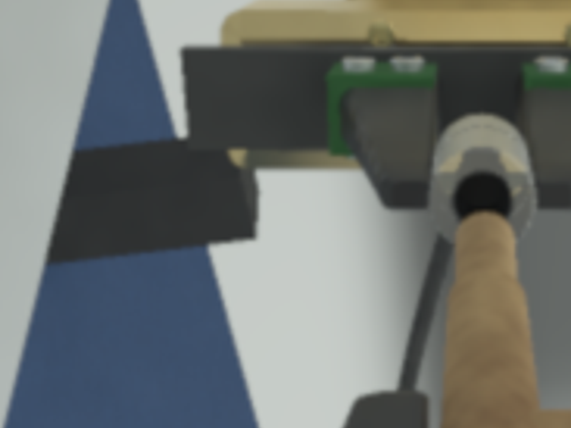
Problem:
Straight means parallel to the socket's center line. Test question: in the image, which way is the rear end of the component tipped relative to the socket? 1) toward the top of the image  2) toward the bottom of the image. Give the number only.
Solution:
2
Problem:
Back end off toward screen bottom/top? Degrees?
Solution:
Toward screen bottom, 13°
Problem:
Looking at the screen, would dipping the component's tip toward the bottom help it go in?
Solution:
Yes
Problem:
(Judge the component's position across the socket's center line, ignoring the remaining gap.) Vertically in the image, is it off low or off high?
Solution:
High
